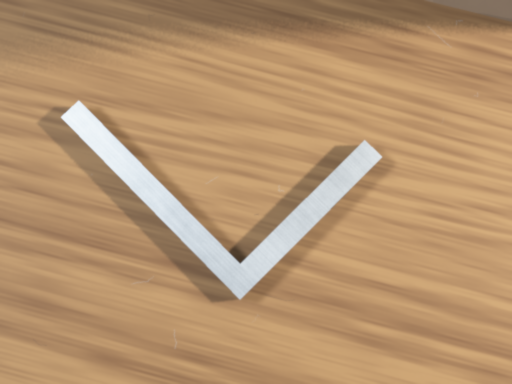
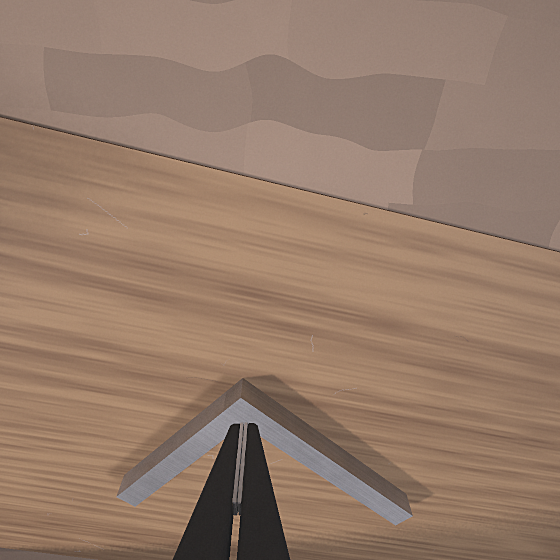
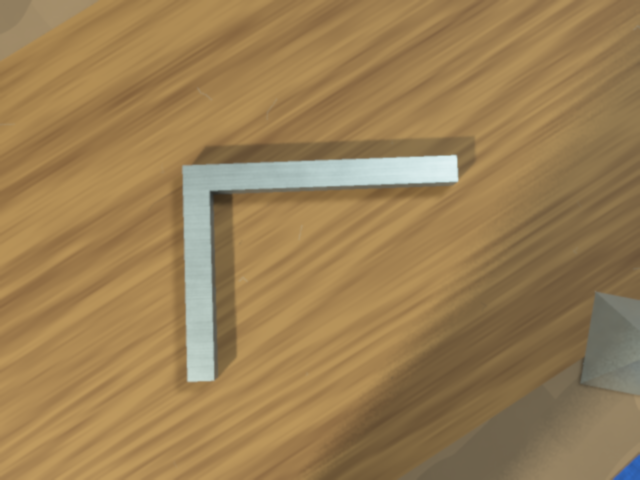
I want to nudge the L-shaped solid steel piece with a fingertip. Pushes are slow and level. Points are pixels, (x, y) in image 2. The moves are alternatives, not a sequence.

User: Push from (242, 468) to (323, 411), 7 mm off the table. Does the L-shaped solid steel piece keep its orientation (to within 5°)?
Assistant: Yes

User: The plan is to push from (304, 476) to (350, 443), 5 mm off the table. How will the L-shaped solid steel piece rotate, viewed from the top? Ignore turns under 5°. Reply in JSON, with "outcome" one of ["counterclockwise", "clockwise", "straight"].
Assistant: {"outcome": "counterclockwise"}

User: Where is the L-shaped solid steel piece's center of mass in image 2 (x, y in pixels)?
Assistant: (266, 455)
